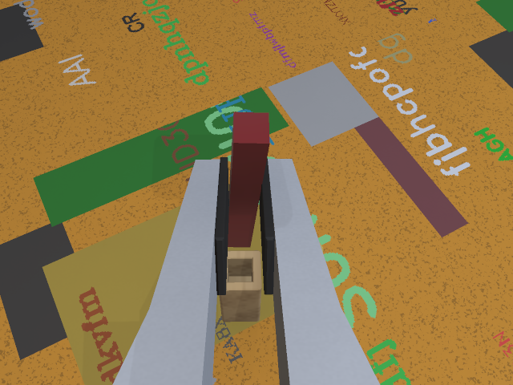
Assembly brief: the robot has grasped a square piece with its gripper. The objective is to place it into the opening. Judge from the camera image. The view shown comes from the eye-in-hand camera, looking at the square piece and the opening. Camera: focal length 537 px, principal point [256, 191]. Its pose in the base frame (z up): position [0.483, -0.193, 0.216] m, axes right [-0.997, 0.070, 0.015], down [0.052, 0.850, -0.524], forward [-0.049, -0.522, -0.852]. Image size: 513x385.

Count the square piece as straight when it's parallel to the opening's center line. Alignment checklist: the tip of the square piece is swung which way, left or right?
left
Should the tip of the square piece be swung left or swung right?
It should be swung right.
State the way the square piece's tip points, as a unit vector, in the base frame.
[0.05, -0.12, -0.99]
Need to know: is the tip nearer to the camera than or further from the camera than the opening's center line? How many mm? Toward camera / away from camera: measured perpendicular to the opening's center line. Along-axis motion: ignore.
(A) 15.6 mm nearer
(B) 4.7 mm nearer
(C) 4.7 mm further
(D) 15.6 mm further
C
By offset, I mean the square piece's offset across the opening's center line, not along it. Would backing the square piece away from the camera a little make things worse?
Yes
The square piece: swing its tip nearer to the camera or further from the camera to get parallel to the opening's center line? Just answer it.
Nearer
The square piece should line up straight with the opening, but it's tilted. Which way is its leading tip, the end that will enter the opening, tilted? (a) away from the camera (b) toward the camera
a
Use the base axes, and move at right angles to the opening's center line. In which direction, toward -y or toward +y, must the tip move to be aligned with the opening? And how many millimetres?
+y, 4.7 mm
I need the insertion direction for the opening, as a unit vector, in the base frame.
[0.00, 0.00, -1.00]
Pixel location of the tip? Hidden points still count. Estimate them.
[238, 236]
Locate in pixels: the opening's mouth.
[239, 269]
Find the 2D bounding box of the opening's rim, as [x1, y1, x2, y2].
[227, 258, 252, 281]
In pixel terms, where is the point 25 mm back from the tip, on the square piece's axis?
[242, 207]
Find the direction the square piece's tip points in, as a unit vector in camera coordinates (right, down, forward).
[-0.07, 0.42, 0.91]
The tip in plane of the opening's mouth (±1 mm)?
No
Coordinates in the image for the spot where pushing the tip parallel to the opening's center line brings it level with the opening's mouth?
[239, 257]
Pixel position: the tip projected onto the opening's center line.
[239, 248]
